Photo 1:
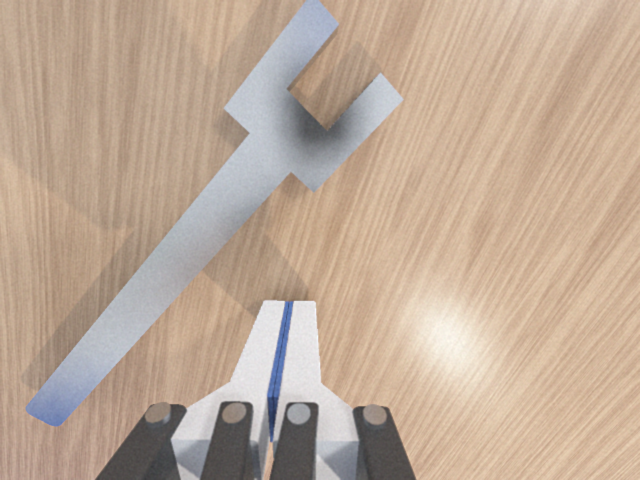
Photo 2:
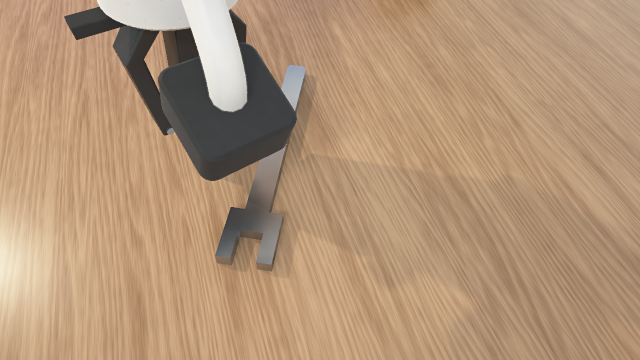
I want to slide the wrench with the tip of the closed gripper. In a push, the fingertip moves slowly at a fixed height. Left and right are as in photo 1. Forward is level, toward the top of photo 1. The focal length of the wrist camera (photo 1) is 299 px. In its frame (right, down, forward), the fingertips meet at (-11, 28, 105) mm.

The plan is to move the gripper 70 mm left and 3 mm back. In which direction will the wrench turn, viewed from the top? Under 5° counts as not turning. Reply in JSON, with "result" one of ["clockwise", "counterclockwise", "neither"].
{"result": "clockwise"}

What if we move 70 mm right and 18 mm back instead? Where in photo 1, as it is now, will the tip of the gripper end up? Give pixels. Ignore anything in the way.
(477, 360)
